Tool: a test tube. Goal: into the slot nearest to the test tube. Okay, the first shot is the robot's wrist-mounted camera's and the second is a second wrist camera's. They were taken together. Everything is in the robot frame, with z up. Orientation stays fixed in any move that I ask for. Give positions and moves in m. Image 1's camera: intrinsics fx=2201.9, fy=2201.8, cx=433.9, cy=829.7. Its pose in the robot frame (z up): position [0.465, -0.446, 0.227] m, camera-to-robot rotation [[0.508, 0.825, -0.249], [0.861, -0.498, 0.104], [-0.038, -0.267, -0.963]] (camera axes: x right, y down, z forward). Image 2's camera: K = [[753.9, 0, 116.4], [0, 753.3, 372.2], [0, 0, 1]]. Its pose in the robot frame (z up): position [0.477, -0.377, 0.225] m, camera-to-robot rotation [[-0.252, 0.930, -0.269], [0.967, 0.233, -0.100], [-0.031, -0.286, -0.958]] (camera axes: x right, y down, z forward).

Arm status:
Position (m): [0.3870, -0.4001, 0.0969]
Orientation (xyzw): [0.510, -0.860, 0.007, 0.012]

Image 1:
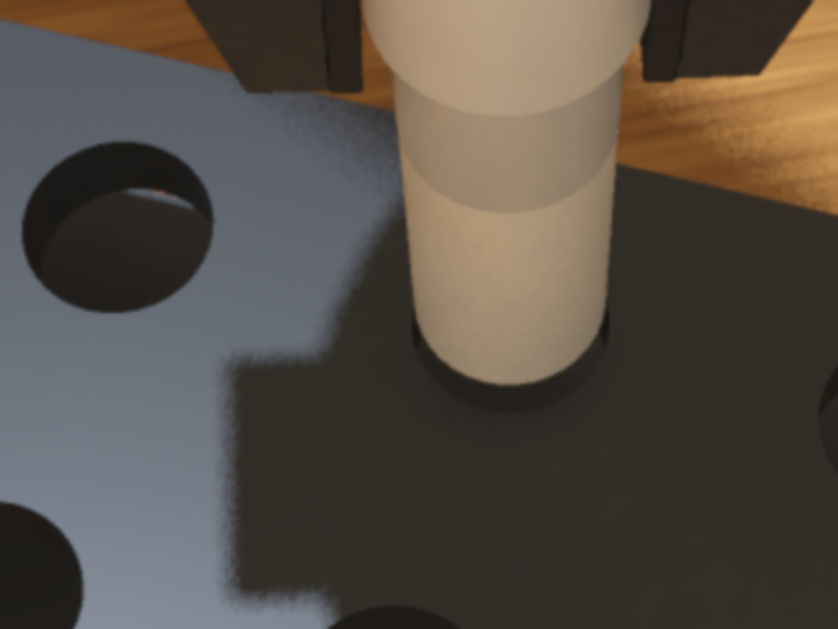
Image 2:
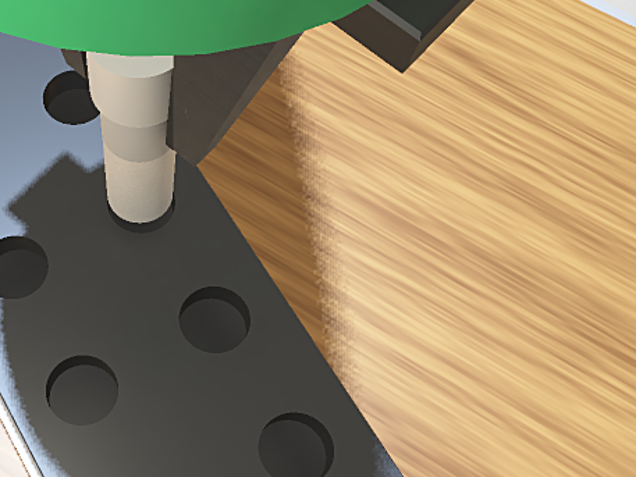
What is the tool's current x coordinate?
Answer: 0.3870 m
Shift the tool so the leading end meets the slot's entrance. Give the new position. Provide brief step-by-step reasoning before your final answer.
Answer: Now at [0.3870, -0.4001, 0.0969]
Move by [-0.0003, 0.0002, -0.0038]
x: 0.3870 - 0.0003 = 0.3867
y: -0.4001 + 0.0002 = -0.3999
z: 0.0969 - 0.0038 = 0.0931
=> [0.3867, -0.3999, 0.0931]
